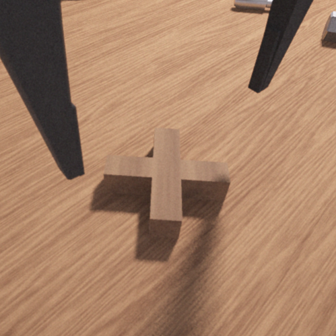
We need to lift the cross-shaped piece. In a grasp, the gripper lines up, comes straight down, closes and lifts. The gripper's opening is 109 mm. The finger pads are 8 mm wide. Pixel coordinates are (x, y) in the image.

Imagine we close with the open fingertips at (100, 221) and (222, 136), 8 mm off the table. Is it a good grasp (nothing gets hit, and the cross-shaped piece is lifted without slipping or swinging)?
Yes
